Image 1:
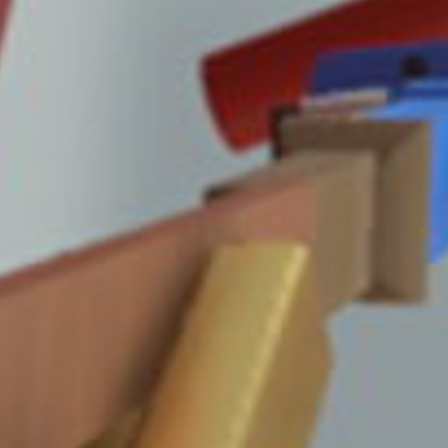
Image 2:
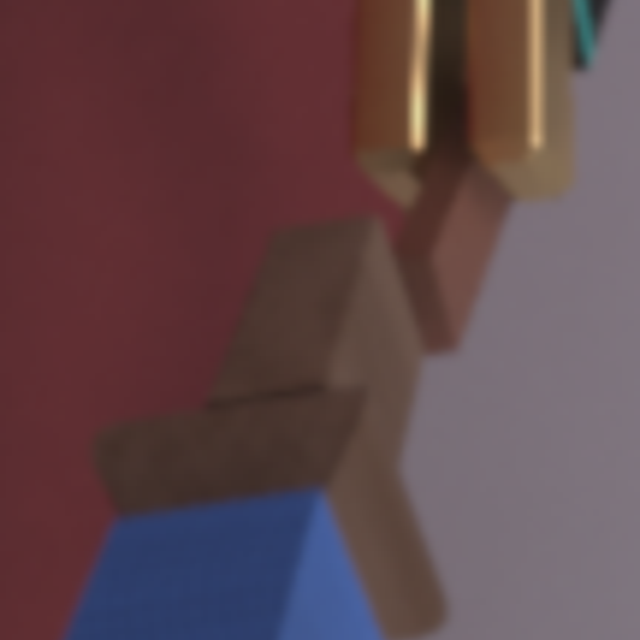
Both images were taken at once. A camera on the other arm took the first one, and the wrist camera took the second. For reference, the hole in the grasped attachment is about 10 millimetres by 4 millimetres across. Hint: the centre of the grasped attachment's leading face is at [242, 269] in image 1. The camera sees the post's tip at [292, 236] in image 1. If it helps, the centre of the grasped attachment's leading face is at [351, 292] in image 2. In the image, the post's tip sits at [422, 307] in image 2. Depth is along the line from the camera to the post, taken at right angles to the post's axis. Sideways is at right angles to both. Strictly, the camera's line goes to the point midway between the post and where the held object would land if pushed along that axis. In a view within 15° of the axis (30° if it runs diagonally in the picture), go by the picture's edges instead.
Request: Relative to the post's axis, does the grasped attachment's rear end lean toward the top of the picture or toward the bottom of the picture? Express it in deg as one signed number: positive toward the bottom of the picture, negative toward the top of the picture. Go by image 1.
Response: -1
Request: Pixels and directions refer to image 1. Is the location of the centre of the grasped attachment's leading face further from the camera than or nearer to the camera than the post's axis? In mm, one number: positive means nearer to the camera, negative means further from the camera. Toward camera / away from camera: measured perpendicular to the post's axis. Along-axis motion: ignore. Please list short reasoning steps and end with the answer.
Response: Image 1: leading end at [242, 269], post at [292, 236]
Image 2: leading end at [351, 292], post at [422, 307]
Let g be the gap along the axis, d the offset away from image 1's camera, and s the offset downward in image 1
s ≈ 0.7 mm
In image 1 it looks -4.7 mm out along the axis: 0.33 g - 0.94 d + 0.01 s = -4.7
In image 2 it looks 0.8 mm out along the axis: 0.6 g + 0.08 d - 0.8 s = 0.8
Solving: g = 1.5 mm, d = 5.5 mm
So: -5.5
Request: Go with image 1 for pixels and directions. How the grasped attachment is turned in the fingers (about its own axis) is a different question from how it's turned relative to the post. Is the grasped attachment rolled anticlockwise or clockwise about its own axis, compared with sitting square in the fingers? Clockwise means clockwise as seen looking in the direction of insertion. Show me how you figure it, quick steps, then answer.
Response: Across its leading end, its midline runs from [238, 354] to [247, 186]
Square in the fingers, that would run from [245, 353] to [240, 186]
So it's rolled about 5° anticlockwise
So: anticlockwise
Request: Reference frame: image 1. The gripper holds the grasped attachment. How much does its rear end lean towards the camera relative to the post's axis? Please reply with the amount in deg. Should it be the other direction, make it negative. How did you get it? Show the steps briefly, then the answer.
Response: Leading end at [242, 269]
50 mm back along its center line: [415, 175]
If it were straight, that would be at [384, 196]
The difference has a component of 36.6 px nearer to the camera
At about 7.86 px/mm, that's 36.6 / 7.86 = 4.7 mm
Its rear end leans asin(4.7 / 50) = 5° that way, so its leading end points further from the camera
So: 5
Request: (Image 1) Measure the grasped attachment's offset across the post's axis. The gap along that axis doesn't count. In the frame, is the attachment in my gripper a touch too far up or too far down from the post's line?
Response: down
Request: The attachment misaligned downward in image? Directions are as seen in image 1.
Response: Yes
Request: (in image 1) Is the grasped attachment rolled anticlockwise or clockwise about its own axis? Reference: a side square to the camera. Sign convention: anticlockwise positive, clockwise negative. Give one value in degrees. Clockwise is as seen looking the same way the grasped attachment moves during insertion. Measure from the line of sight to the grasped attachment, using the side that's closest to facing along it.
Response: 28
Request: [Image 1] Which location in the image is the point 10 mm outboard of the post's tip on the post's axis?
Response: [326, 219]
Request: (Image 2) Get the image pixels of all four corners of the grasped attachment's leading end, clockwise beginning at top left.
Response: [271, 227], [379, 211], [427, 353], [325, 369]
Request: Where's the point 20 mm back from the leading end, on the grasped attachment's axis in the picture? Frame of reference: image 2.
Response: [302, 456]
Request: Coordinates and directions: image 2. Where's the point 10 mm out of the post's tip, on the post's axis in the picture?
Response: [393, 378]
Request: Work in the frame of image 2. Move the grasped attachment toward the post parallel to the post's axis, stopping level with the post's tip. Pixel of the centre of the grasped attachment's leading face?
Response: [356, 282]
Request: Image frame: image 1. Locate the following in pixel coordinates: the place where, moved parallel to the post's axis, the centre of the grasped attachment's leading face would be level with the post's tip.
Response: [236, 272]
